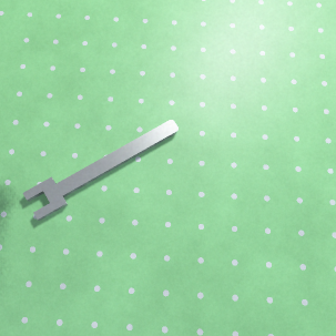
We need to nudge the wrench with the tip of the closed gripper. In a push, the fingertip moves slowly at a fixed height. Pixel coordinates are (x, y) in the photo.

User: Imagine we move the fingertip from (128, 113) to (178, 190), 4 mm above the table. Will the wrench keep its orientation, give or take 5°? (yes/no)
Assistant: no
